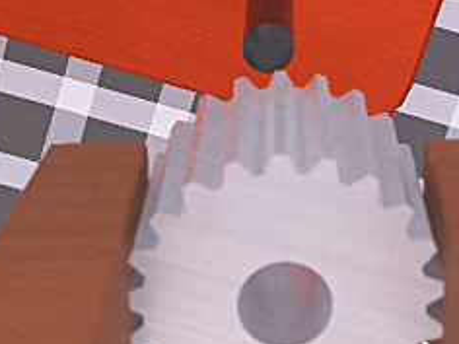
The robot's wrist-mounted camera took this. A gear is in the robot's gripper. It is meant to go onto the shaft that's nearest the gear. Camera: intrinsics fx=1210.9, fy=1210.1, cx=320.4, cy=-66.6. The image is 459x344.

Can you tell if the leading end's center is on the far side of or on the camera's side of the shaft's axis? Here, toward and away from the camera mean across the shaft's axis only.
Far side
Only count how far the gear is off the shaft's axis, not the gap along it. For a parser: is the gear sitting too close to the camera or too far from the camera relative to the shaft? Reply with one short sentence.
It is too far from the camera.
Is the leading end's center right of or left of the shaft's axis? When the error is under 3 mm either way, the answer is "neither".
neither
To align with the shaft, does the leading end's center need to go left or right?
Left
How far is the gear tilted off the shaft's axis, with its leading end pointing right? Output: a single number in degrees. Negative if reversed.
0.0
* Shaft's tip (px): (268, 52)
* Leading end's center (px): (284, 199)
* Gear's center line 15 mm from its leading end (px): (284, 275)
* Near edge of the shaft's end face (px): (268, 37)
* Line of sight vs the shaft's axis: 18.5 degrees
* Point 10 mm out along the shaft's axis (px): (267, 78)
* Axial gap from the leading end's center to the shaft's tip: 37.9 mm
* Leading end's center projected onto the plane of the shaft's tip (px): (284, 70)
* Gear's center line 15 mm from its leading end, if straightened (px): (284, 275)
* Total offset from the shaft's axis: 3.2 mm
